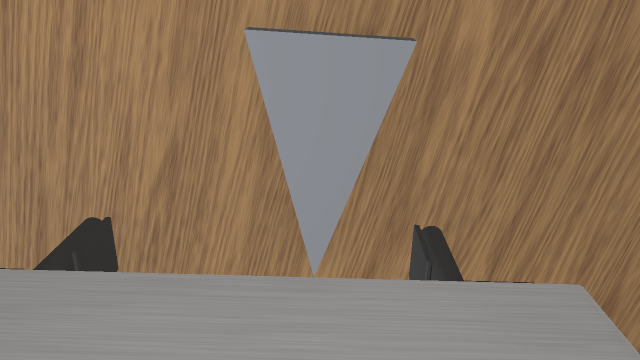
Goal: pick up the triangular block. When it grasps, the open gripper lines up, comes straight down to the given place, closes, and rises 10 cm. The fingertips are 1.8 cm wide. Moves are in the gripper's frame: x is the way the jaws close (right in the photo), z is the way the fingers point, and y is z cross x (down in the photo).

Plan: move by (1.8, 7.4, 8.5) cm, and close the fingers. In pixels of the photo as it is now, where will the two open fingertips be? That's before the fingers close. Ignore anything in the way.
(236, 289) and (407, 293)

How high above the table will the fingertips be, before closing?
0.7 cm

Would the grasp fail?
Yes.

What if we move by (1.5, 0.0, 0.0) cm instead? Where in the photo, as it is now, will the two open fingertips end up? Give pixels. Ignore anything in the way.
(164, 244) and (461, 252)

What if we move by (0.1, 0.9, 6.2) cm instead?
(179, 189) and (387, 195)

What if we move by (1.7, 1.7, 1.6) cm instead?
(190, 265) and (448, 272)

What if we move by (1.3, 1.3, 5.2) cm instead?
(203, 210) and (420, 216)

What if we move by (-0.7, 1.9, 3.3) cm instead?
(139, 244) and (374, 250)

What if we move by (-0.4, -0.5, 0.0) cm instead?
(97, 228) and (397, 236)

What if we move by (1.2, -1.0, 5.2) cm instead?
(195, 156) and (422, 162)

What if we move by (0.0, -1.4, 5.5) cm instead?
(167, 142) and (392, 148)
